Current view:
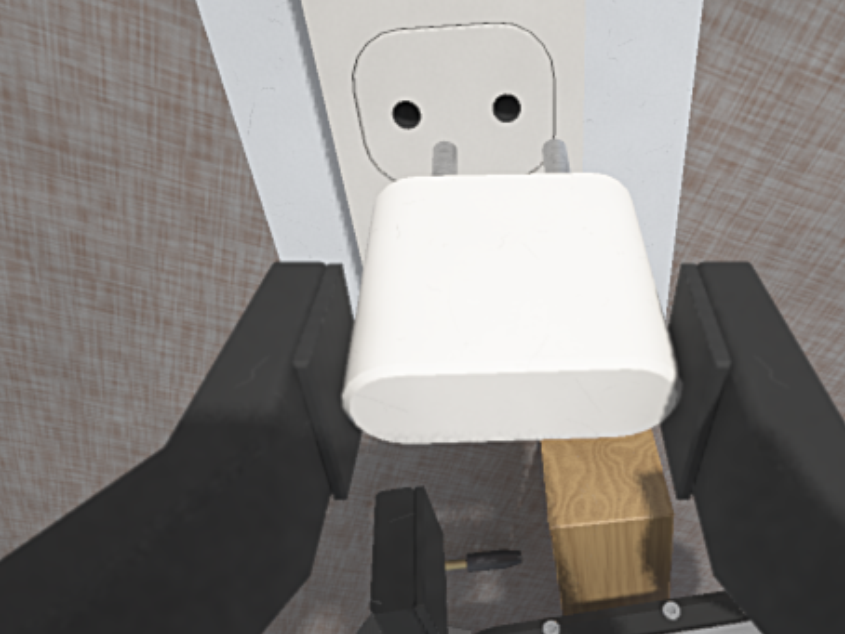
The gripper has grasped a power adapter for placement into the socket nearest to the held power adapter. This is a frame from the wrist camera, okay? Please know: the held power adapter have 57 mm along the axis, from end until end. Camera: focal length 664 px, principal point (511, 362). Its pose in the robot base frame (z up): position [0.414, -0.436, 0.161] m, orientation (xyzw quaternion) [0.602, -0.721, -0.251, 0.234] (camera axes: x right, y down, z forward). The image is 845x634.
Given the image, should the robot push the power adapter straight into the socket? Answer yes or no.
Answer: No. Tilt the power adapter's rear end 8° to the near side, pivoting on its tip. Turn it 3° counterclockwise, as seen from its rear end. Move the power adapter 8 mm left and 1 mm to the near side. Then guide it straight in.
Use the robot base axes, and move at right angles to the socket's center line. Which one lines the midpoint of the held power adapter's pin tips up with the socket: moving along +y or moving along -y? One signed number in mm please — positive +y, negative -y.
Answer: 7
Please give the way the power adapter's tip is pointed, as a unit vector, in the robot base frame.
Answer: [0.15, -0.02, -0.99]
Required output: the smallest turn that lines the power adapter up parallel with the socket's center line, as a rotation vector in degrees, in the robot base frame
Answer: [1, 8, 0]
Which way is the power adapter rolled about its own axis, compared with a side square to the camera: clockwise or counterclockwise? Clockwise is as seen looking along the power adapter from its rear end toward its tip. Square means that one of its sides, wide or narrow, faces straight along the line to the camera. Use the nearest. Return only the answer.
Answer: clockwise
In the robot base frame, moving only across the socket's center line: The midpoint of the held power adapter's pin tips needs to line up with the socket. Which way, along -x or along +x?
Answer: +x
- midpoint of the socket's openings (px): (456, 111)
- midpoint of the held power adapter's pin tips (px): (499, 149)
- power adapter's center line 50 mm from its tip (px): (511, 364)
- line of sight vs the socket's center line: 20°
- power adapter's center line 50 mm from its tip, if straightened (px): (508, 319)
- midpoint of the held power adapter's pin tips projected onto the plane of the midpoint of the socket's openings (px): (498, 119)
